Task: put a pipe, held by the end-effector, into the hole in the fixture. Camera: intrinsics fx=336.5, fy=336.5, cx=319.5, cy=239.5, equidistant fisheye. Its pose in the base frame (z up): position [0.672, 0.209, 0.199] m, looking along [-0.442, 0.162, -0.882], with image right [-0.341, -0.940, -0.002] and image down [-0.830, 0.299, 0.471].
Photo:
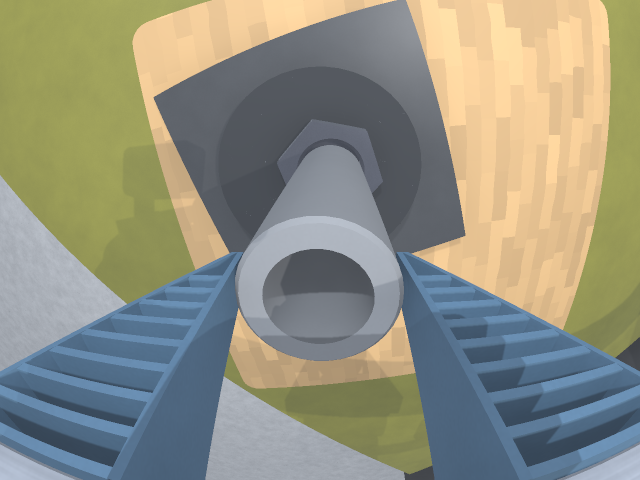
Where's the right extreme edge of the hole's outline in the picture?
[361, 169]

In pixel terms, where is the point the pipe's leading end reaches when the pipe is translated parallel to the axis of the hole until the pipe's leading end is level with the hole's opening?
[329, 171]

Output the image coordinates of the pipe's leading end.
[330, 177]

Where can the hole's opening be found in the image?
[330, 172]

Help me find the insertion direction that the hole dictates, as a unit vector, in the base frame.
[0.00, 0.00, -1.00]

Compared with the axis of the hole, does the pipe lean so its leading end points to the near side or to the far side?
Far side

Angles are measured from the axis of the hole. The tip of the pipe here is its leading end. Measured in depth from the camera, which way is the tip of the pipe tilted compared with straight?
Away from the camera

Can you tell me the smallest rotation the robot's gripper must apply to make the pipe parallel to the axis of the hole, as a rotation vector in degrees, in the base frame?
[1, -6, 0]

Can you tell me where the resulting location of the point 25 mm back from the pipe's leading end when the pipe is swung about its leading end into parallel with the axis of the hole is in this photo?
[331, 191]

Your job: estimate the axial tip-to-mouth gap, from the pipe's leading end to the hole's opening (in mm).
12

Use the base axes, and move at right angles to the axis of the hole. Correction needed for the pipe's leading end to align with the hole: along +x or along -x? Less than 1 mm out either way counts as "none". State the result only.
none

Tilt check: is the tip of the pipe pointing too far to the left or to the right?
right

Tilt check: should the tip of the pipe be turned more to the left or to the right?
left

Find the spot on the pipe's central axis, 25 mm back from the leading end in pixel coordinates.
[329, 186]

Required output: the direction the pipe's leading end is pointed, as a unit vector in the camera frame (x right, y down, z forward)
[0.05, -0.38, 0.92]
